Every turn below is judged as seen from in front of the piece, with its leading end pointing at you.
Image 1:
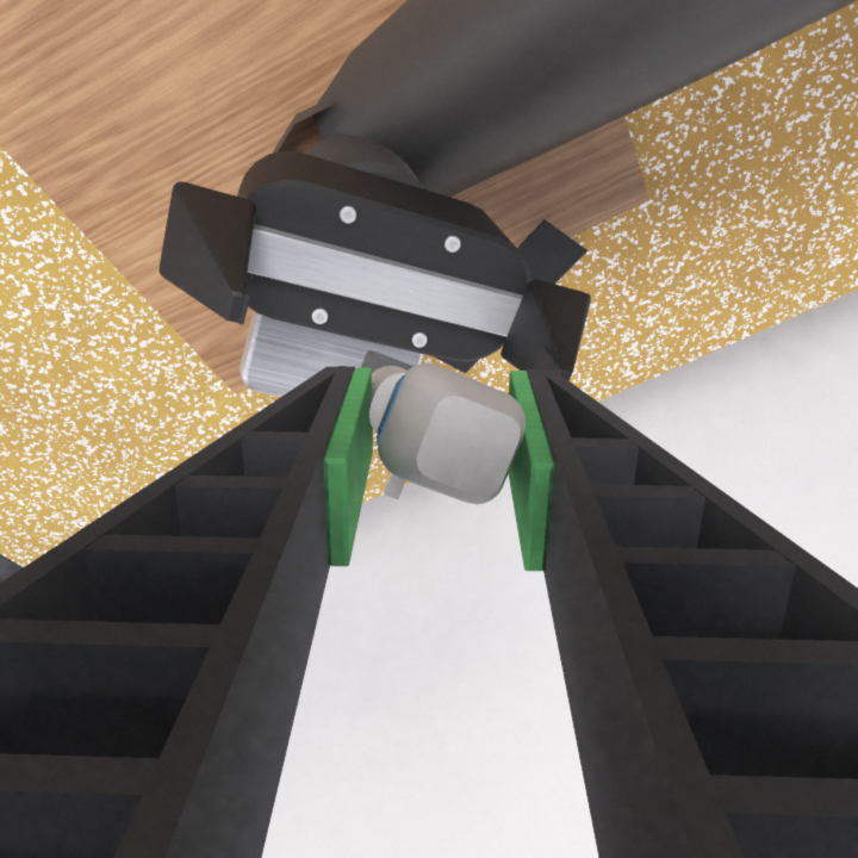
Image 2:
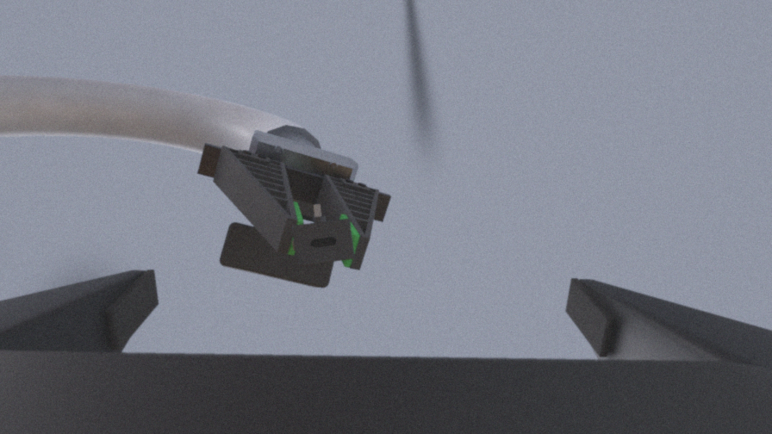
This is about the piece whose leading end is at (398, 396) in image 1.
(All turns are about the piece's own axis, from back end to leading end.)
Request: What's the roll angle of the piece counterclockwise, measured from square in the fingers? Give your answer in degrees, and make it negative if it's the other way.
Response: 21
